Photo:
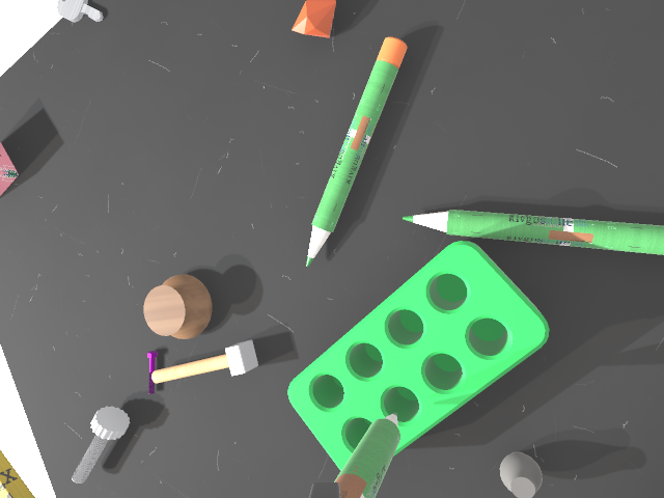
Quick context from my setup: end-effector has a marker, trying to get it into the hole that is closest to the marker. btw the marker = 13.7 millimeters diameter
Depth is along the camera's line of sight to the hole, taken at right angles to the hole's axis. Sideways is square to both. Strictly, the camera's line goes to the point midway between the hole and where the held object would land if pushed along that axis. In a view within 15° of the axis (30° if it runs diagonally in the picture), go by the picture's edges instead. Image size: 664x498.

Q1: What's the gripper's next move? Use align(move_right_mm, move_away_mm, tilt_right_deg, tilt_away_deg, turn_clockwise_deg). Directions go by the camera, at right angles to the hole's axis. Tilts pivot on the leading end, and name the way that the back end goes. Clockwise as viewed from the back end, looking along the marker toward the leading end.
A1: align(0.2, -1.2, 0, 0, 0)

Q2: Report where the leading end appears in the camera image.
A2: (395, 413)

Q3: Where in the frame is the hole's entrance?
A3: (400, 405)

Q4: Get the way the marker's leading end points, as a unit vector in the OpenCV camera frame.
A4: [0.33, 0.00, 0.94]

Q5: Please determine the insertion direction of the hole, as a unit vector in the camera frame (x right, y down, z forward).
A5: [0.33, -0.01, 0.94]

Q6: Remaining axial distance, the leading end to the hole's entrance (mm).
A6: 9.3 mm

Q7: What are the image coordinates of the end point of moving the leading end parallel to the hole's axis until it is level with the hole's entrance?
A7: (399, 407)
